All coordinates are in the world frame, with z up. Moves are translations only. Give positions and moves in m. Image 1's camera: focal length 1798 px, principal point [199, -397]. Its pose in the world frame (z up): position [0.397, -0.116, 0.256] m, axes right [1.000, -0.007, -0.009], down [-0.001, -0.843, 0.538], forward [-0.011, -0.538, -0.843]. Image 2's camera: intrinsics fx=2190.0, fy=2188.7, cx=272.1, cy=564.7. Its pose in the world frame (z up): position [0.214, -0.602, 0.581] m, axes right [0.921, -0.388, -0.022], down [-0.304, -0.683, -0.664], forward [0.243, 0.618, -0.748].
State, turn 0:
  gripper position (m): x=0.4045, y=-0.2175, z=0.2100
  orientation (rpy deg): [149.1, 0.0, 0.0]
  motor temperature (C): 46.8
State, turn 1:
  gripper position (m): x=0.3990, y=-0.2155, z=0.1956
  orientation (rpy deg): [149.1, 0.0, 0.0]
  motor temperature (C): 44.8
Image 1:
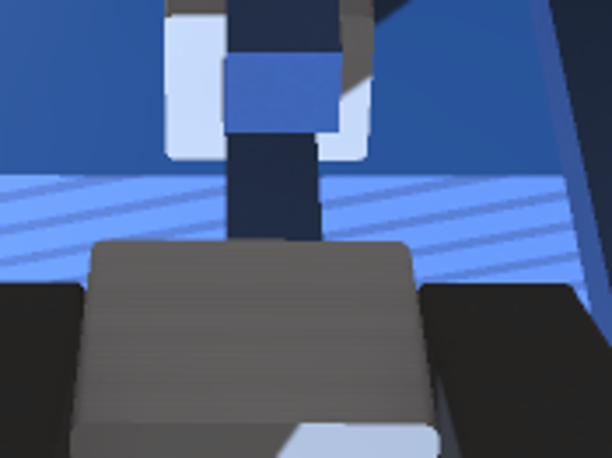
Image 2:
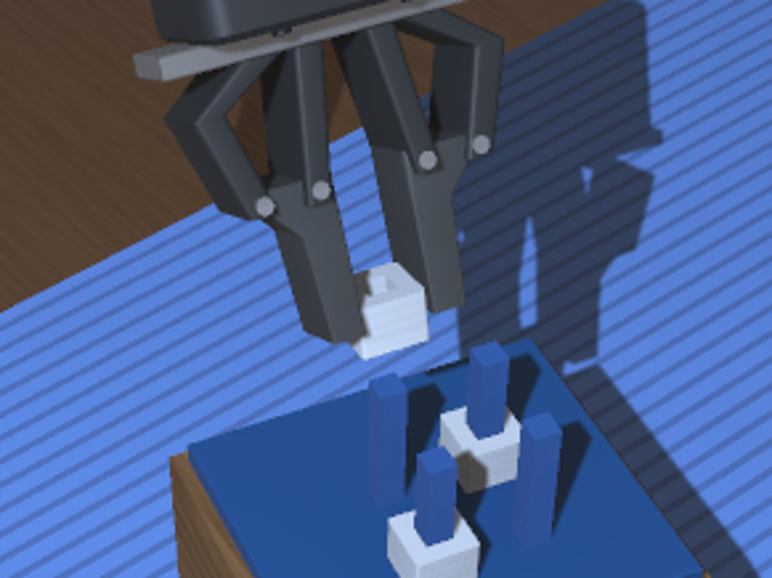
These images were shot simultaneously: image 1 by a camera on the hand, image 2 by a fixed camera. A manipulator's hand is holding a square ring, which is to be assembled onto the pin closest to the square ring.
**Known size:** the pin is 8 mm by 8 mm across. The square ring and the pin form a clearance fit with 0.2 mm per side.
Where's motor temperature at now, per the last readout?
44.8 C

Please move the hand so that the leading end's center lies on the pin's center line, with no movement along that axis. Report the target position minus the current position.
x=0.0026, y=0.0015, z=0.0000

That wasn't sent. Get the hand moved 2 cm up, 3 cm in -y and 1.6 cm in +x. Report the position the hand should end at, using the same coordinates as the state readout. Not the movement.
x=0.4150, y=-0.2455, z=0.2156
